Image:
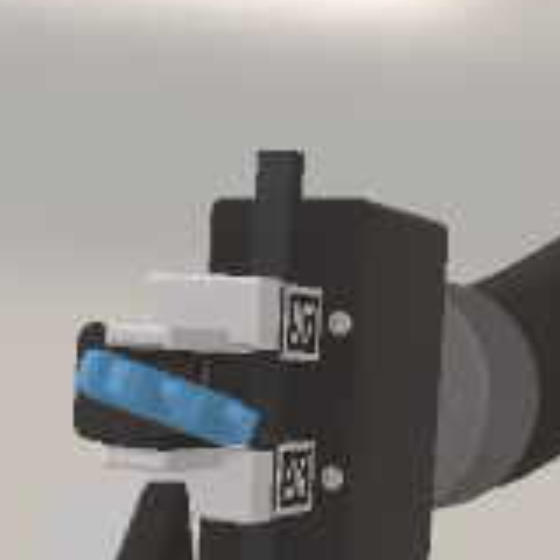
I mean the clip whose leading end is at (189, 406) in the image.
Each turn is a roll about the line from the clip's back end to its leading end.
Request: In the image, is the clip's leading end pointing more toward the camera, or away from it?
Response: toward
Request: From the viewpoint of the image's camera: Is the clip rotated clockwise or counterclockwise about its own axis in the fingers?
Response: clockwise
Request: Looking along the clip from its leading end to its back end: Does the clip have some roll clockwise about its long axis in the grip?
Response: yes
